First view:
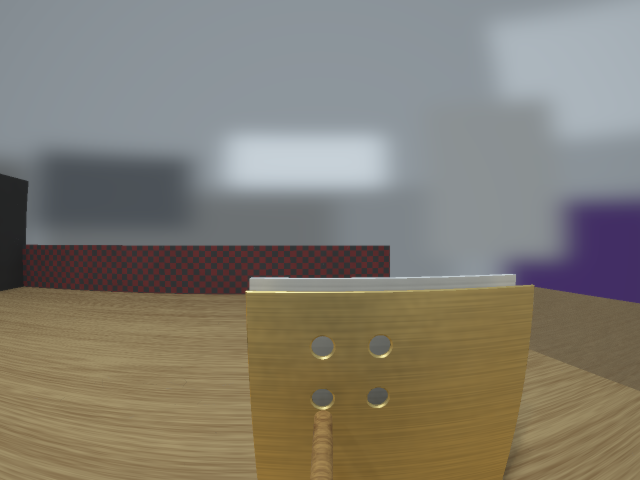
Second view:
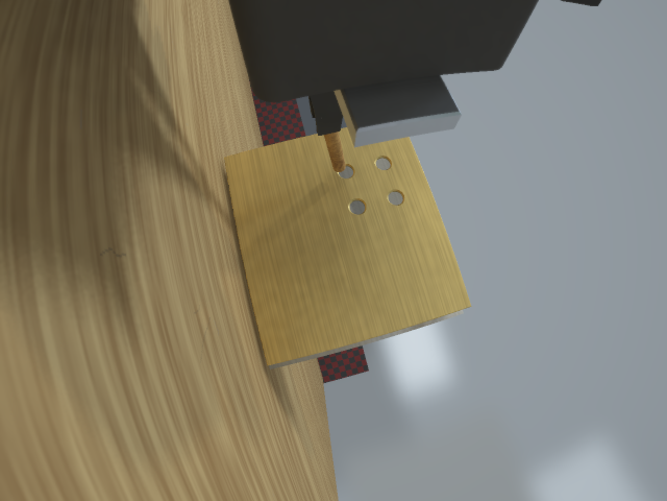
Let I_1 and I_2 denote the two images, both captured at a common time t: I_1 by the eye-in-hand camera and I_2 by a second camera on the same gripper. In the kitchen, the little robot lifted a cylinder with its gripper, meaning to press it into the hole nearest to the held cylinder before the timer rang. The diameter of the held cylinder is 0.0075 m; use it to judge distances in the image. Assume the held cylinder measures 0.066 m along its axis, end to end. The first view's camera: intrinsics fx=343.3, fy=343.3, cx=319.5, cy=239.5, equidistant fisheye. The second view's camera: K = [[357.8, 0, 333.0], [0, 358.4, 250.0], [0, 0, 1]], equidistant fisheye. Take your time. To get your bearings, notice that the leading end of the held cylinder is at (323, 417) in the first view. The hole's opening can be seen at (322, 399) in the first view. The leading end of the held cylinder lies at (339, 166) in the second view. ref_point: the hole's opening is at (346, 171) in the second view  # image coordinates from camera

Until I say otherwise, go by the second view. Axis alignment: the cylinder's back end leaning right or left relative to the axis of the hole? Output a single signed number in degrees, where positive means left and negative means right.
8

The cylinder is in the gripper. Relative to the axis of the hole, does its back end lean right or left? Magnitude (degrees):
left, 8 deg

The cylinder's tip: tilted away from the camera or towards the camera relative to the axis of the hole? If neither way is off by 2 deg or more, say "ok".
ok

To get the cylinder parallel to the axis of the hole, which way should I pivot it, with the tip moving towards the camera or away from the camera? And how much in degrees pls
towards, 1 deg

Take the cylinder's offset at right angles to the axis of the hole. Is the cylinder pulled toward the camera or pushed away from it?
pulled

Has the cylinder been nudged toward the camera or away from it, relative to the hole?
Toward it

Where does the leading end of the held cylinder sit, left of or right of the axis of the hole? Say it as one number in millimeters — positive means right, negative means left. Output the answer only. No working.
-4.2

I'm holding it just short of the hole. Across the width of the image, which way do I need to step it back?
To the right.

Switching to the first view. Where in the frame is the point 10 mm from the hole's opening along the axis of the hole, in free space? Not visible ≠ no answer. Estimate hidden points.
(322, 409)

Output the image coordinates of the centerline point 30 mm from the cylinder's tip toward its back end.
(321, 468)

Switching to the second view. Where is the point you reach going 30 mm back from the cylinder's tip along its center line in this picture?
(332, 139)

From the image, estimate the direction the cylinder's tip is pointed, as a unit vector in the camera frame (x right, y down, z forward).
[0.12, 0.25, 0.96]

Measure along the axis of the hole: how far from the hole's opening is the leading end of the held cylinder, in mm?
8.5 mm

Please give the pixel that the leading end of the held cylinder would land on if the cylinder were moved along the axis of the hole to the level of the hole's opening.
(338, 173)

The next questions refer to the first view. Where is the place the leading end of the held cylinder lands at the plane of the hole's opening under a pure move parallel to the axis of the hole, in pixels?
(323, 408)

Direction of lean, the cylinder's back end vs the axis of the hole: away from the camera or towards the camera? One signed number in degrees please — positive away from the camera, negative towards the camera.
8

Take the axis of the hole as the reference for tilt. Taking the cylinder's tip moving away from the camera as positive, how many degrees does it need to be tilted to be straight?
8°
